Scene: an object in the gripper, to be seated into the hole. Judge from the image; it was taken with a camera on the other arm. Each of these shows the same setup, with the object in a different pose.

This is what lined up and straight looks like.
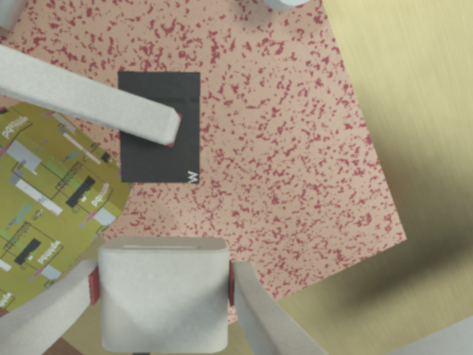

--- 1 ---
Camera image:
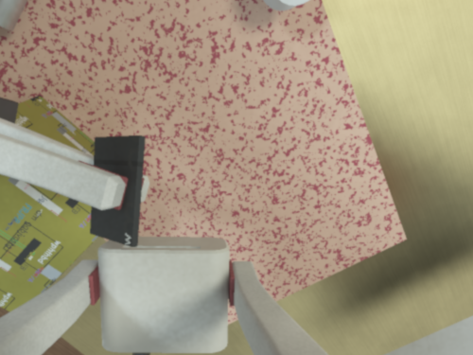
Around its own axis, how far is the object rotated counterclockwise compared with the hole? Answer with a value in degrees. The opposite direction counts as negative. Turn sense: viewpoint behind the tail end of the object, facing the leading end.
-43

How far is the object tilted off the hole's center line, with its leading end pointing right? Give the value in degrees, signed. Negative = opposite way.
-5

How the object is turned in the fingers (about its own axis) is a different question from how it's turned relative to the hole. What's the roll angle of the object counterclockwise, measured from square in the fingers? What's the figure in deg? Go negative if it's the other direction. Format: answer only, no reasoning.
-29

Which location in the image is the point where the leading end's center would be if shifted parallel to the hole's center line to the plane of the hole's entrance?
(112, 246)

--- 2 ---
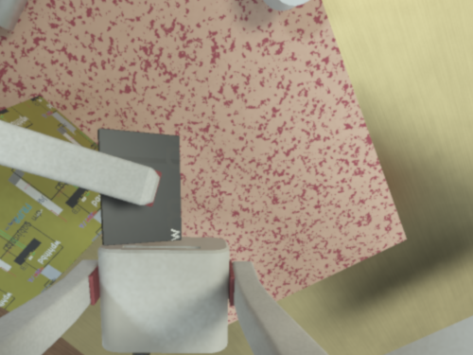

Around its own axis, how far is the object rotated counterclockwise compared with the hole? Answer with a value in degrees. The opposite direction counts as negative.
30

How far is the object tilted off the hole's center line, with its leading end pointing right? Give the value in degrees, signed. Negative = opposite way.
1

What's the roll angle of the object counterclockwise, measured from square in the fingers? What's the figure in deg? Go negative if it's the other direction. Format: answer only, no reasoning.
30

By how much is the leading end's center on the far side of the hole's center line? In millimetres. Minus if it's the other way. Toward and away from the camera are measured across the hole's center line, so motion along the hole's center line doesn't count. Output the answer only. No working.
-6.2

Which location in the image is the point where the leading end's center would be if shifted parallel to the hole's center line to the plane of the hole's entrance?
(144, 251)

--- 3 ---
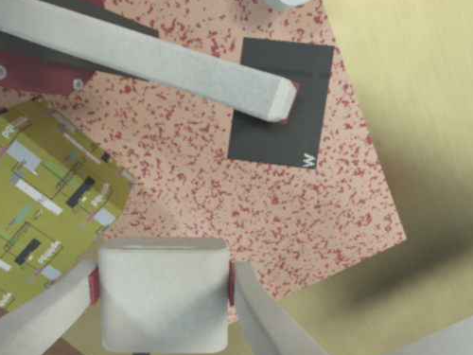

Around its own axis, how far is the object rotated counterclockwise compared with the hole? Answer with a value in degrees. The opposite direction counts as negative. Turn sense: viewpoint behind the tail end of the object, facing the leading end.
-5

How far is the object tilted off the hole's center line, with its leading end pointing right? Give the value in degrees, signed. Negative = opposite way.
-7

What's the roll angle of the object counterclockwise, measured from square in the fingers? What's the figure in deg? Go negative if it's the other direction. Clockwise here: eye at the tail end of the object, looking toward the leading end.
25

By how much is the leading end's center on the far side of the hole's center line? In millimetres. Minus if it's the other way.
-11.2

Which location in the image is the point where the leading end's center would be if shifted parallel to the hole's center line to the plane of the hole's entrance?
(266, 256)

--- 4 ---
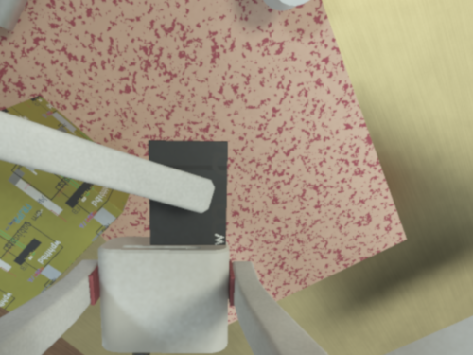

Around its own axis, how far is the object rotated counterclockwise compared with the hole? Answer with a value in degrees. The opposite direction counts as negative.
3

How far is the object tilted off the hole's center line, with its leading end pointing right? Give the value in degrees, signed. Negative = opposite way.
0

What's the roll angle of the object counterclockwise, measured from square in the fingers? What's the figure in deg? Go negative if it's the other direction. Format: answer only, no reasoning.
-11

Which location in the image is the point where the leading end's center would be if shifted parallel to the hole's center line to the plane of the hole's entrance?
(188, 247)

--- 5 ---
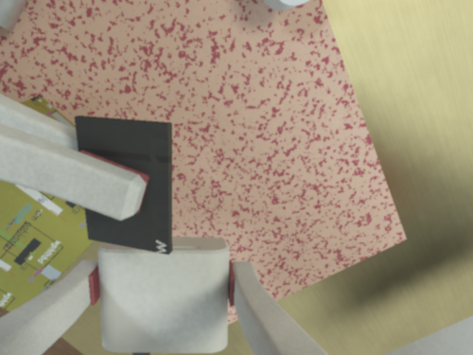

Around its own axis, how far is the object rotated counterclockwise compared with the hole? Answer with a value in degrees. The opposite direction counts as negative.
-18

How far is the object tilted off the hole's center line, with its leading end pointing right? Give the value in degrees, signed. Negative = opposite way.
1

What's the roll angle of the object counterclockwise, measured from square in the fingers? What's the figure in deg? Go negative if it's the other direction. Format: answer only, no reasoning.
-12

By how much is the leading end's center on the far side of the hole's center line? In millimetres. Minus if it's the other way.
-16.6

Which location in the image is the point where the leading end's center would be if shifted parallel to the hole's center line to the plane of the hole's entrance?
(129, 260)

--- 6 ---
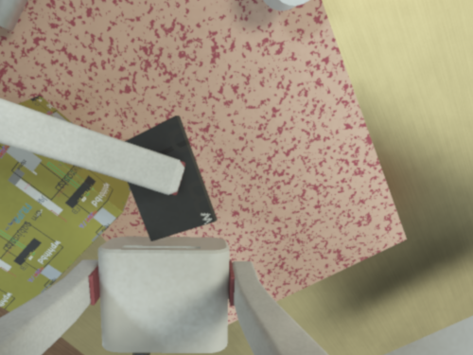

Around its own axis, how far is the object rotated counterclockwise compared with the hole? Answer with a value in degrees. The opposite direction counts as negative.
-24

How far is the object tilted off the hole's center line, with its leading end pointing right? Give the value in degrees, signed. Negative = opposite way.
20

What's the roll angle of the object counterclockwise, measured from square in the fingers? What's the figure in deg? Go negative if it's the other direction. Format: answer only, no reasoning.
-26

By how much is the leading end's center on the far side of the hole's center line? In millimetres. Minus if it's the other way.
-2.7

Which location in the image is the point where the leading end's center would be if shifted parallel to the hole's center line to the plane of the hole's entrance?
(183, 248)

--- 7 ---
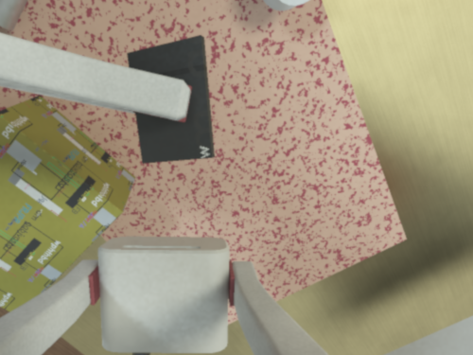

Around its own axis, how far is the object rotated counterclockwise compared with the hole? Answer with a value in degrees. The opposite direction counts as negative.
-24

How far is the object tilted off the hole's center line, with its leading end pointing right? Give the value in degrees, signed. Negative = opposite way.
6

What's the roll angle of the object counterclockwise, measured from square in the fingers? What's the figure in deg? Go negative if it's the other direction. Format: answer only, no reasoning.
-24

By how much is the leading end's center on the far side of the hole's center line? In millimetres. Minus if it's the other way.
-0.7

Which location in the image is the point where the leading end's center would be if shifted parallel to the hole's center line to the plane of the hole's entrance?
(177, 247)
